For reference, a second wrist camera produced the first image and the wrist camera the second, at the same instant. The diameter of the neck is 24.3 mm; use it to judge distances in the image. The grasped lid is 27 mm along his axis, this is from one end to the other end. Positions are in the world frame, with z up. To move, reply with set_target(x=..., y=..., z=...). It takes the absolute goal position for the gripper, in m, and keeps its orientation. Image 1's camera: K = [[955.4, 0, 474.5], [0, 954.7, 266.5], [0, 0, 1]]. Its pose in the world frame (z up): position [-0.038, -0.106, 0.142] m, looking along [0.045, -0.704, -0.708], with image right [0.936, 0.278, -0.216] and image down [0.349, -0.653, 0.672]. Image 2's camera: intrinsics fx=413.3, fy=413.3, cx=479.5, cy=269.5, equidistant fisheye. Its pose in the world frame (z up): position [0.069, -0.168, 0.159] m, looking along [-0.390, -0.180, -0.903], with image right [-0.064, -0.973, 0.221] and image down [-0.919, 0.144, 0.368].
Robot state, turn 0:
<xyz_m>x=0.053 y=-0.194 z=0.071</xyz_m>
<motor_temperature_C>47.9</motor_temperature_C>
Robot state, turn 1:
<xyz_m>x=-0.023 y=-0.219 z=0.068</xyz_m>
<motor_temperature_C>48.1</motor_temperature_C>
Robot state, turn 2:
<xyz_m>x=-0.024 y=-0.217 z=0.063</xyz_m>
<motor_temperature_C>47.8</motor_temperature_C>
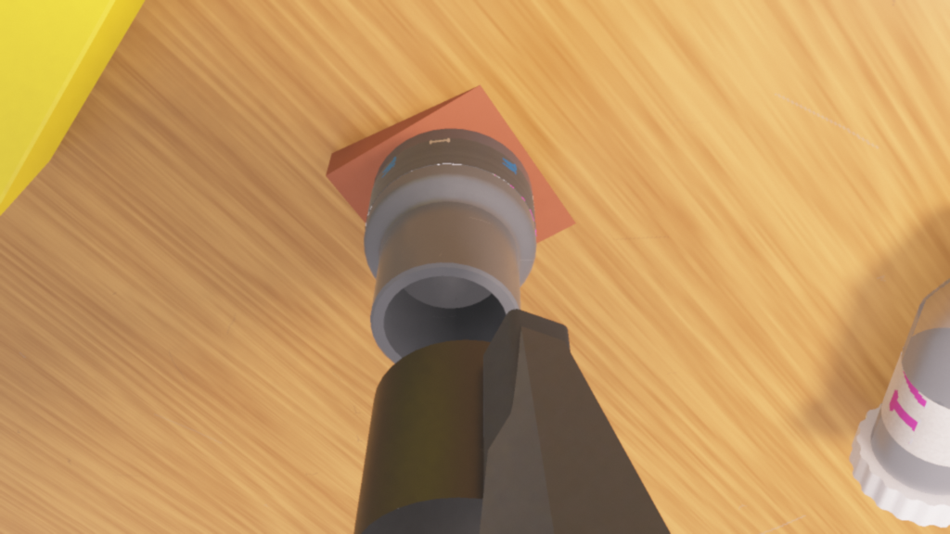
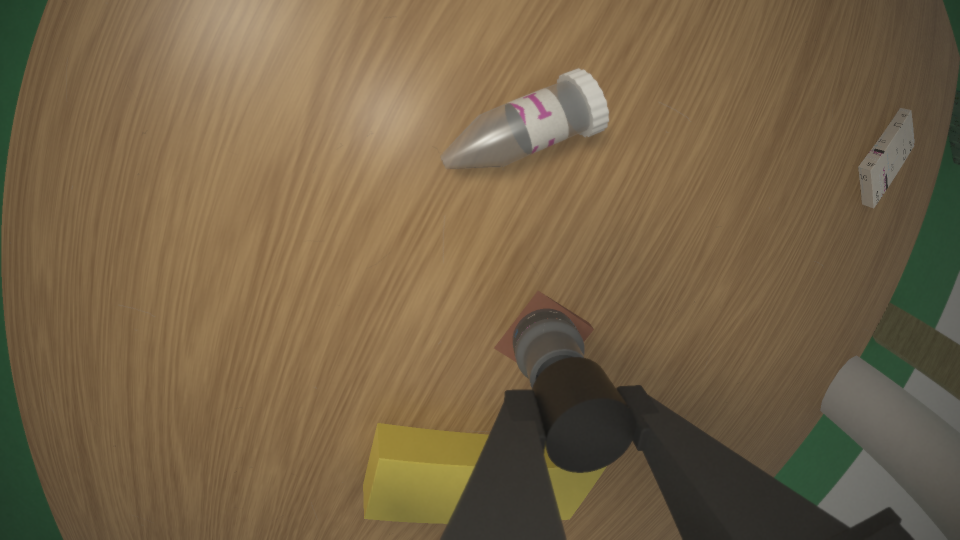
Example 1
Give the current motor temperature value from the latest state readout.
47.8 C

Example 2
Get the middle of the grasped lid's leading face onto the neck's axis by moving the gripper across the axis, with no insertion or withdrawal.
set_target(x=-0.028, y=-0.217, z=0.064)

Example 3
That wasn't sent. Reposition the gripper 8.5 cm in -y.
set_target(x=-0.024, y=-0.302, z=0.063)
